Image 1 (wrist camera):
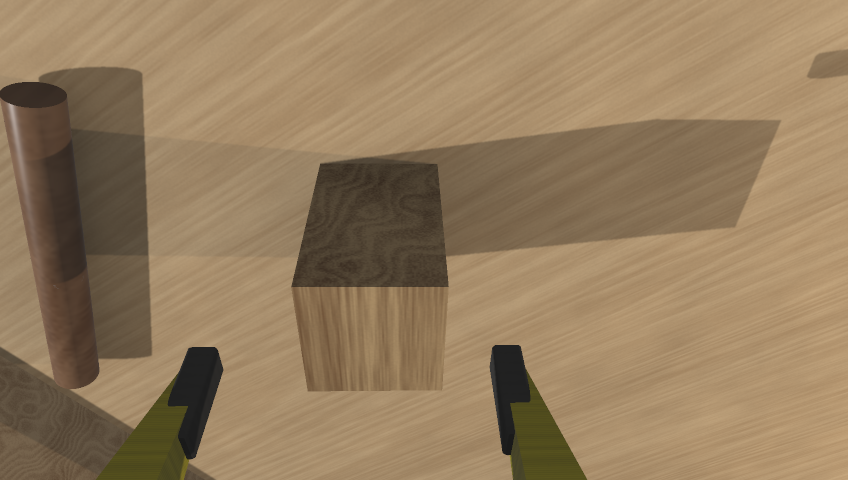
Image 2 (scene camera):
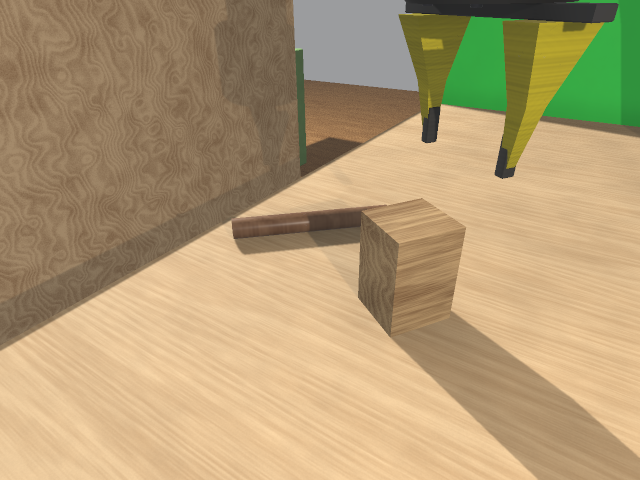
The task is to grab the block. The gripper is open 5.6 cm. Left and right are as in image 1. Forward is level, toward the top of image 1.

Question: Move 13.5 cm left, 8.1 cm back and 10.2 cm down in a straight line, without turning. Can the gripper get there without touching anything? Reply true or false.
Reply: false
